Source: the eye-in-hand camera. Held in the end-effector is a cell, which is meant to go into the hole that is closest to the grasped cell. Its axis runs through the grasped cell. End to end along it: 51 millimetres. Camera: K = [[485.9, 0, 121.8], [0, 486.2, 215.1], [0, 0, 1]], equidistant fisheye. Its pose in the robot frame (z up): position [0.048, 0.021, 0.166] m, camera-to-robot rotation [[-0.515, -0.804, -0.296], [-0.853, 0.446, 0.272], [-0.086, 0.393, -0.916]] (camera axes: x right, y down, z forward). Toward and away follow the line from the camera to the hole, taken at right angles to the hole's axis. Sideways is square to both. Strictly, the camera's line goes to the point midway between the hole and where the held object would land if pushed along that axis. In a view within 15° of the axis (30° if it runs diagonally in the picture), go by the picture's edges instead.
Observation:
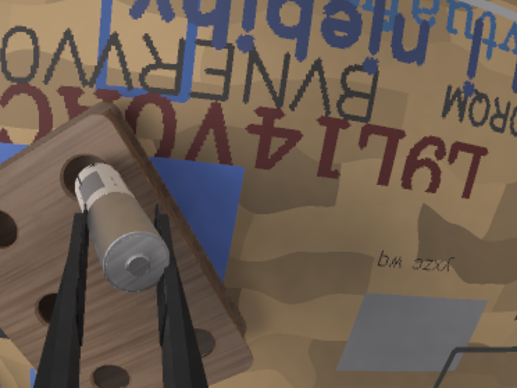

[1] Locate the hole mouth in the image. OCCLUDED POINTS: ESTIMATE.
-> (85, 179)

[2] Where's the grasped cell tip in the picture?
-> (98, 185)

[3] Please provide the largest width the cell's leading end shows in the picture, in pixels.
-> 48

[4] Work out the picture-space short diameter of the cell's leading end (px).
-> 44

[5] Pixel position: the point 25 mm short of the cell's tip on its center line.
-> (114, 217)

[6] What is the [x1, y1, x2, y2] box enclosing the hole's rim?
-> [62, 156, 109, 200]

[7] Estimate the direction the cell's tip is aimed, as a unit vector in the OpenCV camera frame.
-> [-0.20, -0.38, 0.90]

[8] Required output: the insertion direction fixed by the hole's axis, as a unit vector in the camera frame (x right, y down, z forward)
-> [0.09, -0.39, 0.92]

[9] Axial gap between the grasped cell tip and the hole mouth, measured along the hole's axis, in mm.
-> 6.5 mm

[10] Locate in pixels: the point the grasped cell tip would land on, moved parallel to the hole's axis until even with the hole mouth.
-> (101, 178)

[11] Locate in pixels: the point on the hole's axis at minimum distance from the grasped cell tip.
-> (82, 186)

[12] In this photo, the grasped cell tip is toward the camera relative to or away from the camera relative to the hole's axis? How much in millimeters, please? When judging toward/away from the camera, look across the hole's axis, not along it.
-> 2.1 mm toward

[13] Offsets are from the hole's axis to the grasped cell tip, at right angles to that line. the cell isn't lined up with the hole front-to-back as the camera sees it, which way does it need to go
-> back, away from the camera

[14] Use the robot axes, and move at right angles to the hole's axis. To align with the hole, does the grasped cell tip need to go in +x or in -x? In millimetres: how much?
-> 2.3 mm +x

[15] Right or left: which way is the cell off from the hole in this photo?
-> It's off to the right.

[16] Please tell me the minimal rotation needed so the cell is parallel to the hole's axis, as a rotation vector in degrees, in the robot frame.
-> [-15, 8, 0]

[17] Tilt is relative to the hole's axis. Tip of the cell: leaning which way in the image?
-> Left

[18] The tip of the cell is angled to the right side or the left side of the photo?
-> It is angled to the left side.

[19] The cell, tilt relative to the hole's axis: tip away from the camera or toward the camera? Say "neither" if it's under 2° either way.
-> Away

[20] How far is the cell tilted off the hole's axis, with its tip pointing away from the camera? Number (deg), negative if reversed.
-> 7
